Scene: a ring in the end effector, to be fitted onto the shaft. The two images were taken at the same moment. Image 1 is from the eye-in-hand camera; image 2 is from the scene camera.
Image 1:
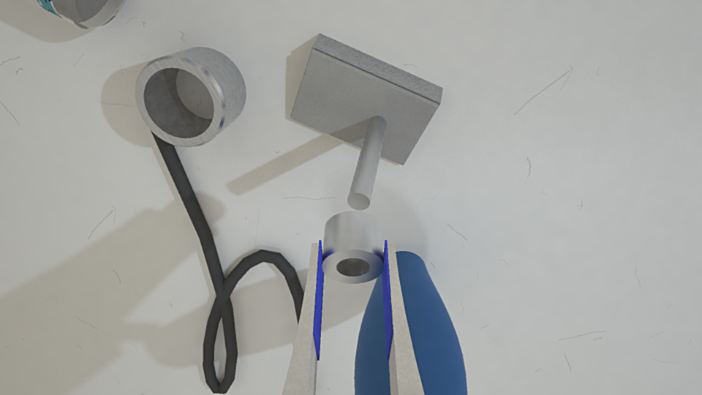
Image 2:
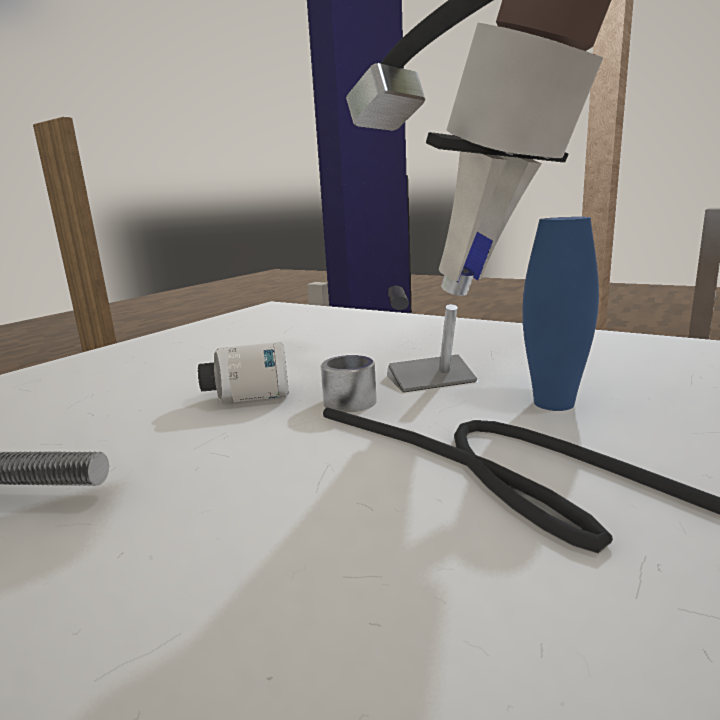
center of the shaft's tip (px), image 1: (358, 201)
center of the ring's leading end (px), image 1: (353, 229)
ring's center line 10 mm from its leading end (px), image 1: (353, 254)
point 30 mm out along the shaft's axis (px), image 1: (342, 268)
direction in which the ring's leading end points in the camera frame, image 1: [0.00, -0.73, 0.68]
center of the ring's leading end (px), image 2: (454, 289)
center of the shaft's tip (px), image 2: (451, 307)
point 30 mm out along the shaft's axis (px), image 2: (456, 266)
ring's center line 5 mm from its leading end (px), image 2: (456, 282)
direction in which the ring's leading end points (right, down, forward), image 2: [-0.22, 0.82, 0.52]
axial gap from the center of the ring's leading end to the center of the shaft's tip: 13.4 mm
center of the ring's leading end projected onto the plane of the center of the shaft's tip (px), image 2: (452, 307)
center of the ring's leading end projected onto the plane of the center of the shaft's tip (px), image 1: (359, 201)
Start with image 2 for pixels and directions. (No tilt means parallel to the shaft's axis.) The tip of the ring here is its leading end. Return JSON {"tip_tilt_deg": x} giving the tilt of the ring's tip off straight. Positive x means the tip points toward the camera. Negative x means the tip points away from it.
{"tip_tilt_deg": 2}
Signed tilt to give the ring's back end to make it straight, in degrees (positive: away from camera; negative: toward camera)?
-2°
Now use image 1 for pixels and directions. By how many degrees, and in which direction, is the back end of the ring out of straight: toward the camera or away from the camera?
5°, away from the camera
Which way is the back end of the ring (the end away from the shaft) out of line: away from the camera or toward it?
Away from the camera
